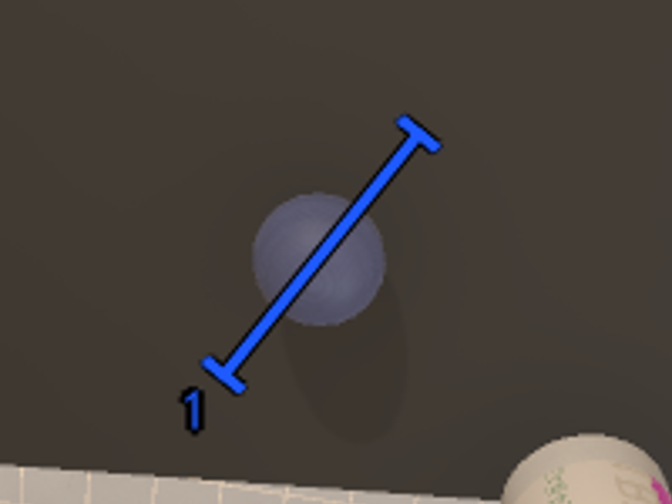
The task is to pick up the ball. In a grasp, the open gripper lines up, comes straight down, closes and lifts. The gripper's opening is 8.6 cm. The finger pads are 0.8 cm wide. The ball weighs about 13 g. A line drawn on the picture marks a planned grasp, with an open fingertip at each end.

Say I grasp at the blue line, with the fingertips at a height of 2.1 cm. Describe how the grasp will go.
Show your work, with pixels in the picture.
Open fingertips: (223, 375) and (418, 133)
Way in: clear.
The fingers overlap it by 1.4 cm from their tips.
Width at the pads: 3.3 cm
Once gripped, the pads press on it about 10° from head-on.
Weight: about 13 g
Center of mass: (319, 260), 0.1 cm horizontally from the middle of where it's gripped
The pads can hold that.
Answer: It's held firmly, and lifts cleanly.
